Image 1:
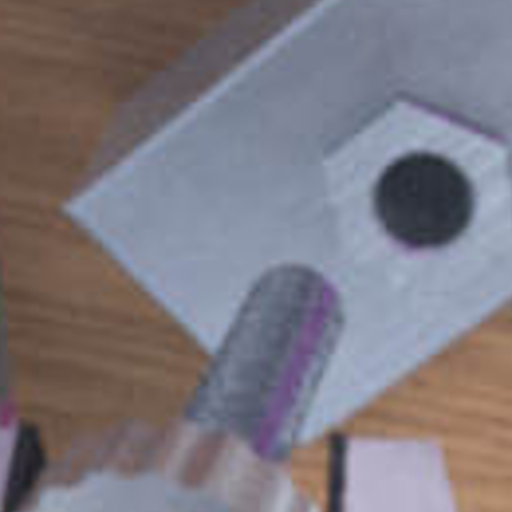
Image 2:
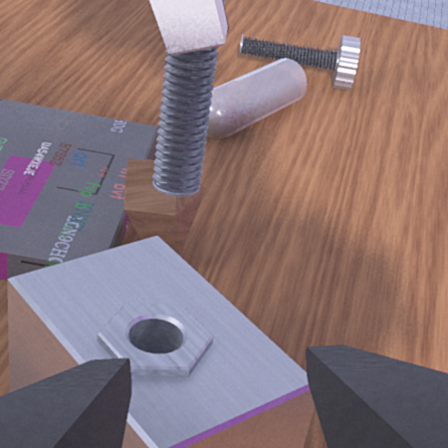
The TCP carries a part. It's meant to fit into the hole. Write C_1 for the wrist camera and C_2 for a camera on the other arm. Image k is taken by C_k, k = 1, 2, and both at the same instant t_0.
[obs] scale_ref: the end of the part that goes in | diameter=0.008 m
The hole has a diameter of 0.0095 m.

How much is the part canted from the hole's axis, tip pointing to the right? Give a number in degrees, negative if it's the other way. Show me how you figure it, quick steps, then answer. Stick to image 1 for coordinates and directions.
Tip at (297, 306)
30 mm back along its center line: (208, 495)
If it were straight, that would be at (254, 497)
The difference has a component of 45.3 px to the left
At about 15.39 px/mm, that's 45.3 / 15.39 = 2.9 mm
Its rear end leans asin(2.9 / 30) = 6° that way, so its tip points to the right
So: +6

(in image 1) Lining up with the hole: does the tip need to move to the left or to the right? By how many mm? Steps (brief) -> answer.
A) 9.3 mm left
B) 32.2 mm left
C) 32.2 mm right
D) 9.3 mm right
Tip at (297, 306), hole at (423, 204)
Gap along the axis ≈ 23.5 mm
Pushed straight in, it lands at (322, 198)
Its miss has a component of 100.9 px to the left
Scale that way ≈ 10.87 px/mm
Offset = 100.9 / 10.87 = 9.3 mm
So: D
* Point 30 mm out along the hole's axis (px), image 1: (409, 347)
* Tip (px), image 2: (175, 187)
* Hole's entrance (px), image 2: (156, 333)
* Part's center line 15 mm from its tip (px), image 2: (186, 98)
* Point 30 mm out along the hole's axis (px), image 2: (174, 180)
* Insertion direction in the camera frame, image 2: [-0.15, 0.79, 0.60]
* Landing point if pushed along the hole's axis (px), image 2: (162, 300)
